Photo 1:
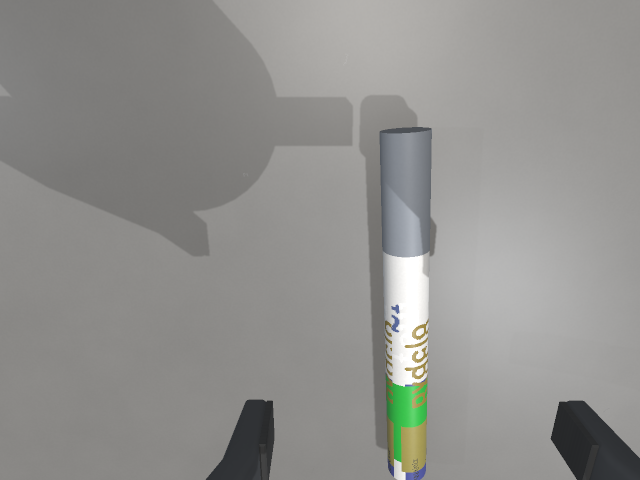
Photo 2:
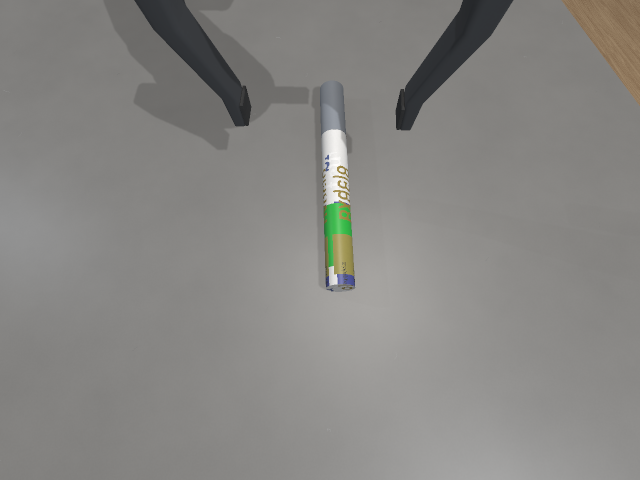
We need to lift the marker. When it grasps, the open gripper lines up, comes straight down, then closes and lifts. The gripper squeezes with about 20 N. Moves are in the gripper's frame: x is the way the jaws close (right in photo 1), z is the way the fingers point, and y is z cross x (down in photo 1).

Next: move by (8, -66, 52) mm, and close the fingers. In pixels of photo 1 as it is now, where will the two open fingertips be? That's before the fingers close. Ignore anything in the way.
(308, 133) and (534, 133)

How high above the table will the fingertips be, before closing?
7 mm

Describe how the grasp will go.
It's held firmly, and lifts cleanly.

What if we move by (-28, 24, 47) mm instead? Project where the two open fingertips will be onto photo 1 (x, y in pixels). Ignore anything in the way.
(217, 378) and (405, 378)

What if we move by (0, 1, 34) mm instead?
(285, 346) and (501, 347)
